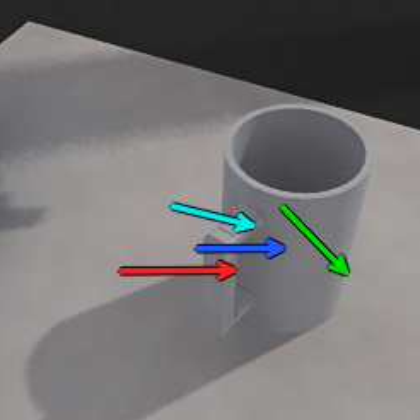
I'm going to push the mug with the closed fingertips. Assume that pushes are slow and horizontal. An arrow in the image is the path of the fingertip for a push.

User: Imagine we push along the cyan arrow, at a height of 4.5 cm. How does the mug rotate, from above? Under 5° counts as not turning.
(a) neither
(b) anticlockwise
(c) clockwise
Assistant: a
